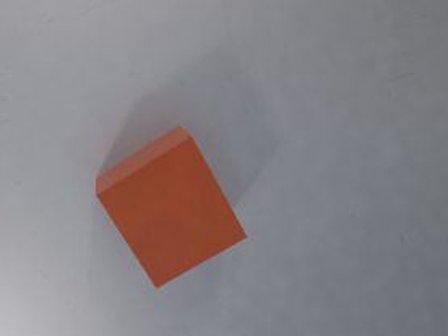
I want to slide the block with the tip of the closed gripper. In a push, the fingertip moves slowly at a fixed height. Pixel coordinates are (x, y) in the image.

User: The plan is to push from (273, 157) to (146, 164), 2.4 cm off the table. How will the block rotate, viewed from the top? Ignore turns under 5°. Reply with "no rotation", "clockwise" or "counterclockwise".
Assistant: counterclockwise
